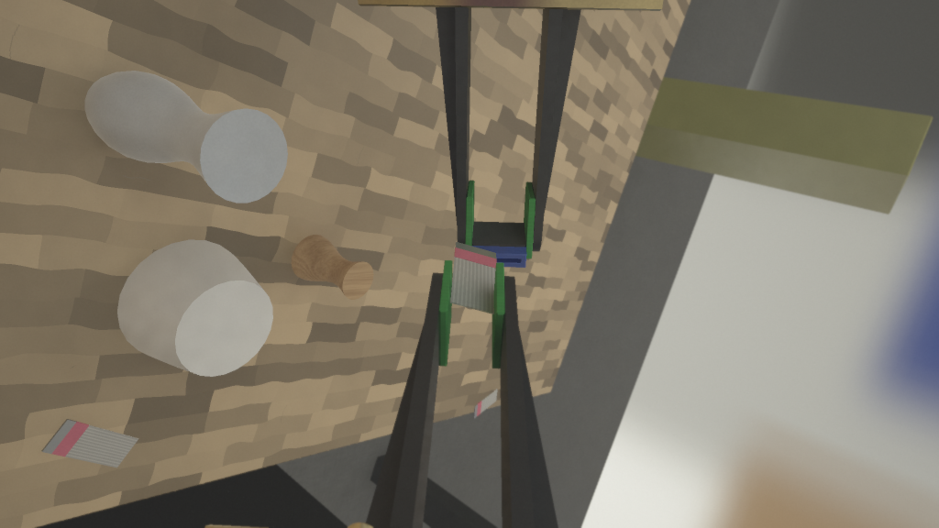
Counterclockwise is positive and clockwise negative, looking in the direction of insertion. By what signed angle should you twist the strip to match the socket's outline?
+17°
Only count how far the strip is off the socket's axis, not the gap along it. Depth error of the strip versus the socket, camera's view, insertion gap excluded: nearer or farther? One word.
nearer
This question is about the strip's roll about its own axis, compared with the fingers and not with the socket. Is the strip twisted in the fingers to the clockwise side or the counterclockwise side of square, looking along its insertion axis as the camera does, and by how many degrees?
the clockwise side, 15 degrees
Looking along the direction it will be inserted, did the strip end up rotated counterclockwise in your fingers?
No
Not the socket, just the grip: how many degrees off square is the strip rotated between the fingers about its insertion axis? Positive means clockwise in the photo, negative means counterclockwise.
15°
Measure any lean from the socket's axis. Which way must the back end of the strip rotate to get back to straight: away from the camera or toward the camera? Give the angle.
Away from the camera, 3°
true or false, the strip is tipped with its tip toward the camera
false
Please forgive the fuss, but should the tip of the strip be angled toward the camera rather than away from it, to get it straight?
Yes
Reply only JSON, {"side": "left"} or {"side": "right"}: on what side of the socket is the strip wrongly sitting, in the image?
{"side": "left"}
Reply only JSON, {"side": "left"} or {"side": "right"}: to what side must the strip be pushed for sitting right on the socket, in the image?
{"side": "right"}
